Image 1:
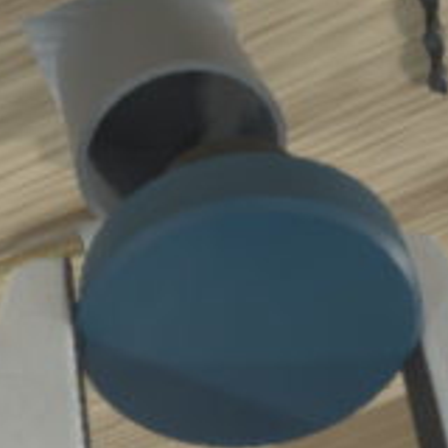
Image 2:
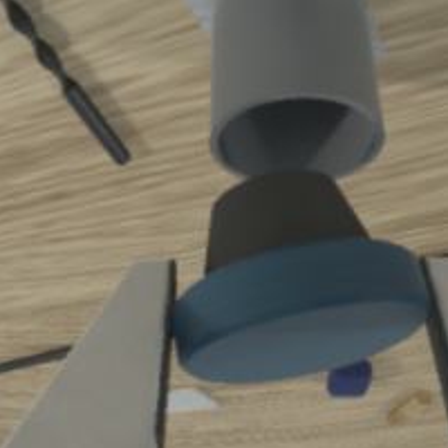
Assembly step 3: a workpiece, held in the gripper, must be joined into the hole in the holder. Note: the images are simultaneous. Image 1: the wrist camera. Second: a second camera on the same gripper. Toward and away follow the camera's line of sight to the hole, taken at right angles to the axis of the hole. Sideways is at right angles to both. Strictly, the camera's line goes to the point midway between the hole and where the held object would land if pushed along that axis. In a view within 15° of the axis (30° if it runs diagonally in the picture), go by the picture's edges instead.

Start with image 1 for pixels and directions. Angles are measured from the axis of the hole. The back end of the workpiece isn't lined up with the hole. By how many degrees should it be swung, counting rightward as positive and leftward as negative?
+9°

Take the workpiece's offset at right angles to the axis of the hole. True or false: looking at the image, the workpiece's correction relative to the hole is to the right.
False

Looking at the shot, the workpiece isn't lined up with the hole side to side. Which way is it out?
Right

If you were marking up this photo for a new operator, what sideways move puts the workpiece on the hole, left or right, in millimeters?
Left, 3.8 mm
